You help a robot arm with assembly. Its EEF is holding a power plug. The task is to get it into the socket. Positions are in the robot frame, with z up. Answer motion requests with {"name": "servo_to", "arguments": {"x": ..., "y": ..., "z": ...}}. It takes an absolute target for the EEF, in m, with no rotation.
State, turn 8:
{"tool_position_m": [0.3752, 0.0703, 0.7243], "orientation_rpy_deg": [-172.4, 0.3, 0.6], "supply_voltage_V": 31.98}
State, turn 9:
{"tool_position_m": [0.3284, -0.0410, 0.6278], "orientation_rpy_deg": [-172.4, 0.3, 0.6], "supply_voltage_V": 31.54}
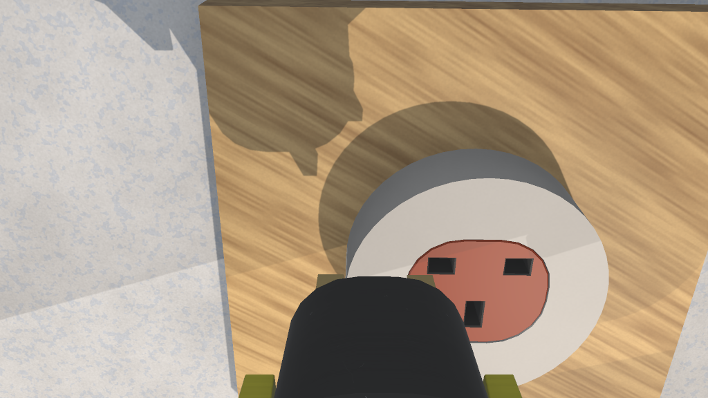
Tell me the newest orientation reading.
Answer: [-172.4, 0.3, 0.6]
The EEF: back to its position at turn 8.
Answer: {"name": "servo_to", "arguments": {"x": 0.3752, "y": 0.0703, "z": 0.7243}}
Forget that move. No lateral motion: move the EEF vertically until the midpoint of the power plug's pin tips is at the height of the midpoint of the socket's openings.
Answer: {"name": "servo_to", "arguments": {"x": 0.3284, "y": -0.0410, "z": 0.6058}}
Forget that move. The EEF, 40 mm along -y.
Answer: {"name": "servo_to", "arguments": {"x": 0.3284, "y": -0.0810, "z": 0.6278}}
